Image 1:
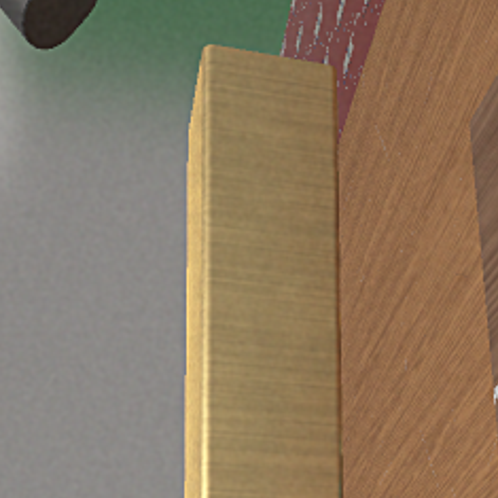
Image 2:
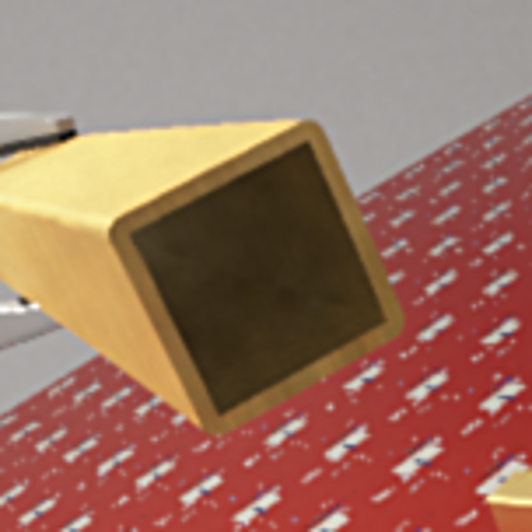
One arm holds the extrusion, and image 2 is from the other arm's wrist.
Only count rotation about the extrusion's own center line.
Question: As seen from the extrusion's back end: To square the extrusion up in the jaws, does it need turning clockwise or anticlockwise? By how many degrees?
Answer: anticlockwise, 14.2°
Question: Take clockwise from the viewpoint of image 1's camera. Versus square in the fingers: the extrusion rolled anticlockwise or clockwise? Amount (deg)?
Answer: clockwise, 14.2°
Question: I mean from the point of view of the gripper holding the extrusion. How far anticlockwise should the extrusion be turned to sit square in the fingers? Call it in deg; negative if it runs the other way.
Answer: +14.2
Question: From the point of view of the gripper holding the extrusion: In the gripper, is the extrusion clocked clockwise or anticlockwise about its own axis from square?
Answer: clockwise
